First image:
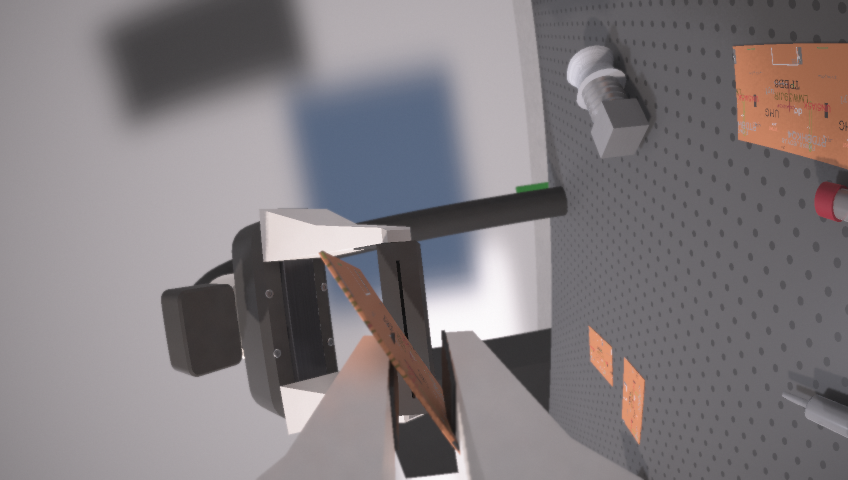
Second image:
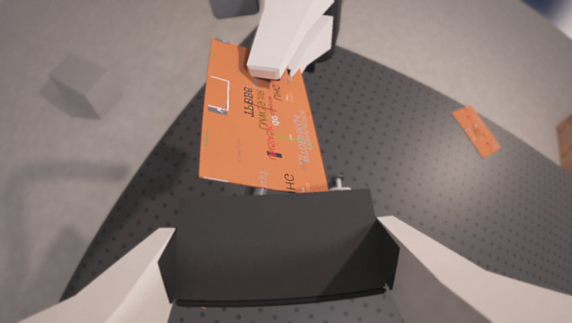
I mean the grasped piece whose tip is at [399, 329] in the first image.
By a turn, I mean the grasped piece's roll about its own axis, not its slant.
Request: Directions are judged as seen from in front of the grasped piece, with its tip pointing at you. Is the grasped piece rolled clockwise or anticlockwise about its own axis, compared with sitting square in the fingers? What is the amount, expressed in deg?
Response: 31 degrees clockwise
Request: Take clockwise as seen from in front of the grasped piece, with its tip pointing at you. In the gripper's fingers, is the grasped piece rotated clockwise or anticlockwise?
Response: Clockwise
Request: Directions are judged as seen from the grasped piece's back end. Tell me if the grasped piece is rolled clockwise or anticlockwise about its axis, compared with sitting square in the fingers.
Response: Anticlockwise
